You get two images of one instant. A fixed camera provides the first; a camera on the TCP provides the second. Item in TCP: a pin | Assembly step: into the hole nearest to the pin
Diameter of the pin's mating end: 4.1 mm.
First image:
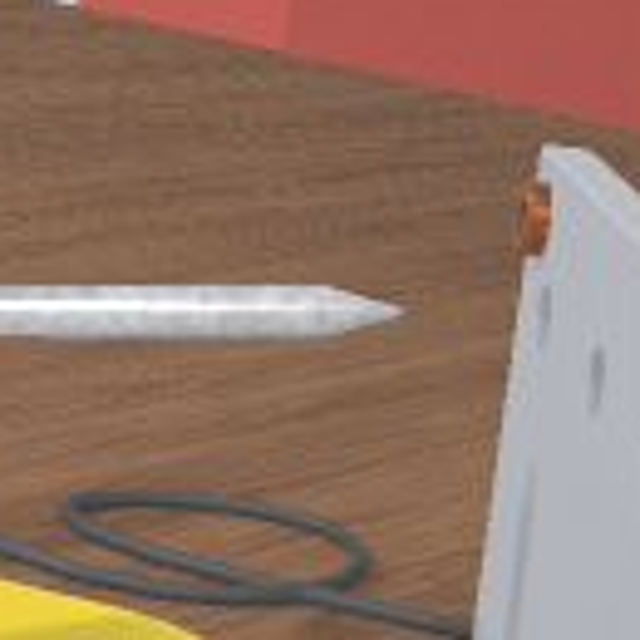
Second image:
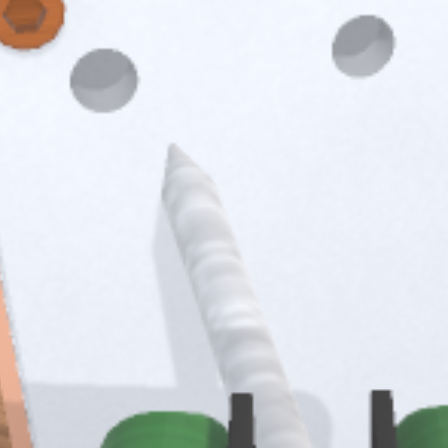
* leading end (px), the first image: [400, 311]
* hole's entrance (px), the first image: [543, 317]
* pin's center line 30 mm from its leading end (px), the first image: [28, 310]
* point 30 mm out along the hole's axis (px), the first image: [185, 281]
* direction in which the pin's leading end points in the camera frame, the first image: [0.98, 0.01, 0.18]
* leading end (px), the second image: [172, 146]
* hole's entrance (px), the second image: [104, 81]
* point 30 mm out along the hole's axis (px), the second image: [174, 272]
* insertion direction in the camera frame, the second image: [-0.27, -0.64, 0.72]
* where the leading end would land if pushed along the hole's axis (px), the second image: [143, 76]
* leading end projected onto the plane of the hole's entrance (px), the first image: [550, 326]
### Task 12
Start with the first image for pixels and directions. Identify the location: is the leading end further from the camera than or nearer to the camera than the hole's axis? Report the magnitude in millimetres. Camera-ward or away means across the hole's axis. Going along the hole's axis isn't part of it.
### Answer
nearer, 3.2 mm
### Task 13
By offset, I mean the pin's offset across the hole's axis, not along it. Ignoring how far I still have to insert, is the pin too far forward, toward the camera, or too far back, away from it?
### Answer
It's too far forward.
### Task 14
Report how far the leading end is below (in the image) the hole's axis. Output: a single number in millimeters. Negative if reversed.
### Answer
0.7
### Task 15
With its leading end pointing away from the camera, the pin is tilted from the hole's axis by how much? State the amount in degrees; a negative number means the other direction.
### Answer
-1
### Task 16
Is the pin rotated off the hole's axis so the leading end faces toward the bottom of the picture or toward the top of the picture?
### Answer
up
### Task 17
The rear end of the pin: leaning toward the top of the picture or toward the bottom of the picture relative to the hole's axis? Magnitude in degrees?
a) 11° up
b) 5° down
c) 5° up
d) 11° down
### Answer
b
